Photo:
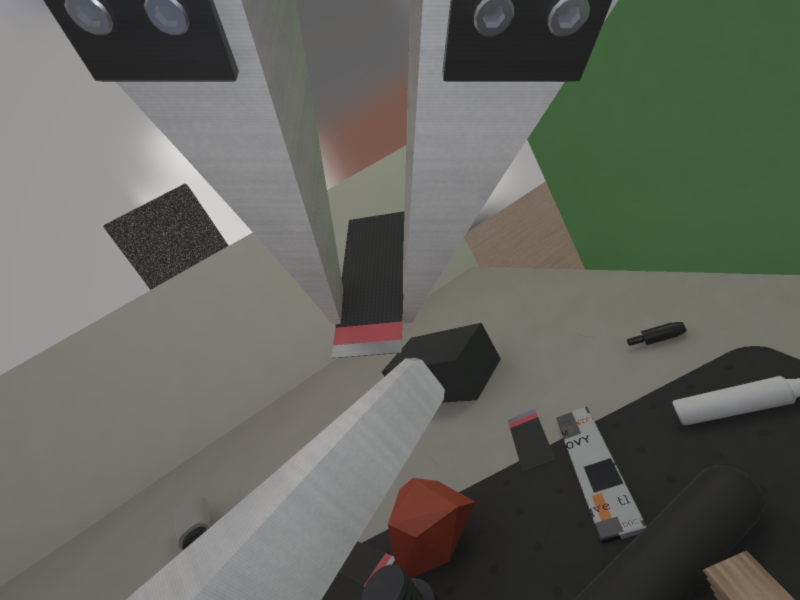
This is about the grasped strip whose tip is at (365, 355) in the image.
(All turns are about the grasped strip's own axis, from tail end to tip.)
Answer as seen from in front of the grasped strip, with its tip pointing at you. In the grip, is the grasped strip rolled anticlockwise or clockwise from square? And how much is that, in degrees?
15 degrees anticlockwise
